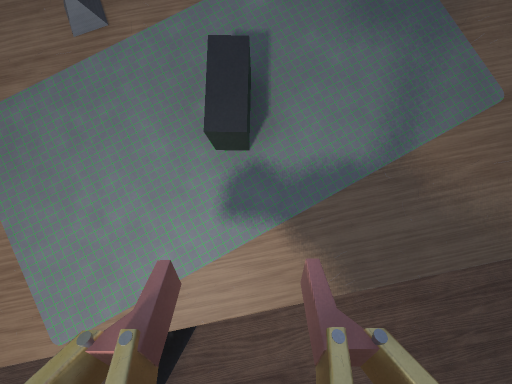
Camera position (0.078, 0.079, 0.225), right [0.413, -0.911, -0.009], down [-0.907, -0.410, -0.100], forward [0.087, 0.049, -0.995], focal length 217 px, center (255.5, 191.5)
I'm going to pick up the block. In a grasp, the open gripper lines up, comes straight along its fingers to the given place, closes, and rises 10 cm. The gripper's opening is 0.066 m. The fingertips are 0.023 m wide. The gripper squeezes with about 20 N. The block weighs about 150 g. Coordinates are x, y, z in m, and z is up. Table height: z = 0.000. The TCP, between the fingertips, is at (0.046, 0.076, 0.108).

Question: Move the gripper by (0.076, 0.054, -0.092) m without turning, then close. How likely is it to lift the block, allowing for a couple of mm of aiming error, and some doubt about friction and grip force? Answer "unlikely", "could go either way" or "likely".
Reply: could go either way

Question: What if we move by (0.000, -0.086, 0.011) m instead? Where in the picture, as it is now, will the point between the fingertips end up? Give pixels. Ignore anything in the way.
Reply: (411, 361)

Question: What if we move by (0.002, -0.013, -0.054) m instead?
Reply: (261, 258)

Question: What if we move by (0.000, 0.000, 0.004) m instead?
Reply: (238, 274)

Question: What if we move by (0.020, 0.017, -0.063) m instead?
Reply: (237, 219)

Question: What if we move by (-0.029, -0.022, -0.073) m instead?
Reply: (255, 293)

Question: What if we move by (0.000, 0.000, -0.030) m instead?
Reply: (243, 260)

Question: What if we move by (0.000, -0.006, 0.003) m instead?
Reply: (249, 279)

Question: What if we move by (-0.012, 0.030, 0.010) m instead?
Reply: (170, 276)
